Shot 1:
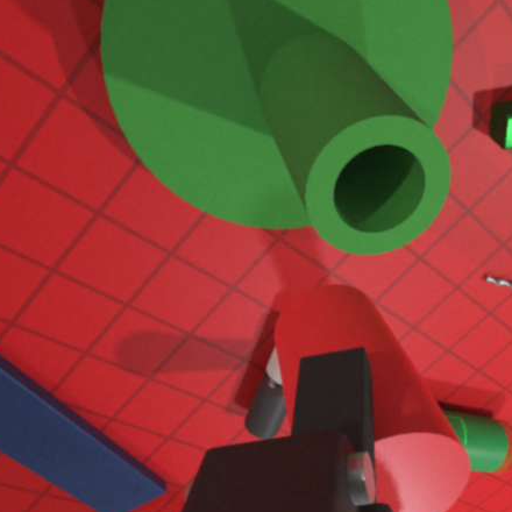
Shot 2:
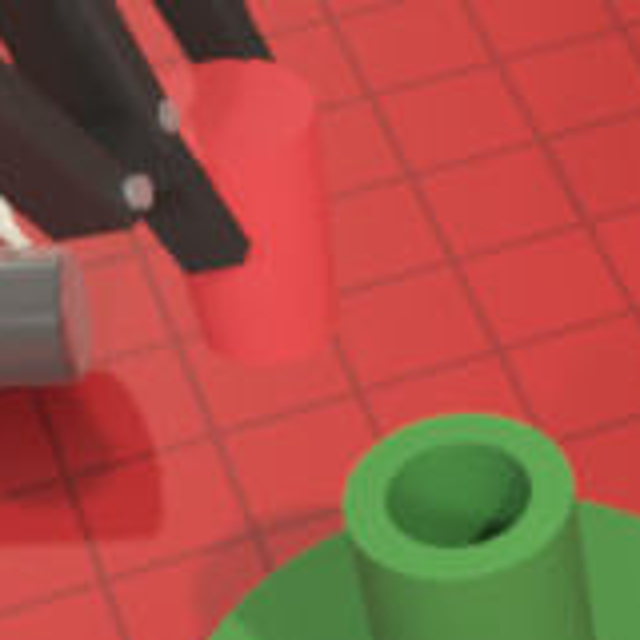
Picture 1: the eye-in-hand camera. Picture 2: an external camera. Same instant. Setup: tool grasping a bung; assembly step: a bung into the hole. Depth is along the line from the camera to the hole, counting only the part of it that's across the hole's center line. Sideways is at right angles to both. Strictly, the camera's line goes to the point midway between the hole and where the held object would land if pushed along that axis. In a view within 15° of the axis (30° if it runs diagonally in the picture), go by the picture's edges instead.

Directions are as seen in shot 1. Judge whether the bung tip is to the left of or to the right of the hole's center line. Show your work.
Leading end at [327, 328], hole at [380, 190]
Gap along the axis ≈ 38.1 mm
Pushed straight in, it lands at [289, 230]
Its miss has a component of 98.9 px to the left
Scale that way ≈ 4.08 px/mm
Offset = 98.9 / 4.08 = 24.2 mm
Answer: left
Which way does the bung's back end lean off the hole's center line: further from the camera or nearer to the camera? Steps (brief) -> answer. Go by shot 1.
If it were straight, the bung would be seen about 43° from end-on
It's seen about 40° from end-on
Its back end leans 43 - 40 = 3° nearer to the camera, so its leading end points further from the camera
Answer: nearer
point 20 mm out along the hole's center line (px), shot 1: [408, 232]
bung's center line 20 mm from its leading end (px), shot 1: [354, 398]
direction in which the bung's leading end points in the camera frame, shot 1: [-0.30, -0.58, 0.76]
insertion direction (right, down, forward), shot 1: [-0.30, -0.62, 0.72]
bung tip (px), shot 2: [270, 320]
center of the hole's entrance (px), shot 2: [458, 494]
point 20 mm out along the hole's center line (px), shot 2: [442, 408]
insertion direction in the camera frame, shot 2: [-0.01, 0.65, 0.76]
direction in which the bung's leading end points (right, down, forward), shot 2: [-0.02, 0.68, 0.73]
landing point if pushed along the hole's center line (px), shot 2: [310, 489]
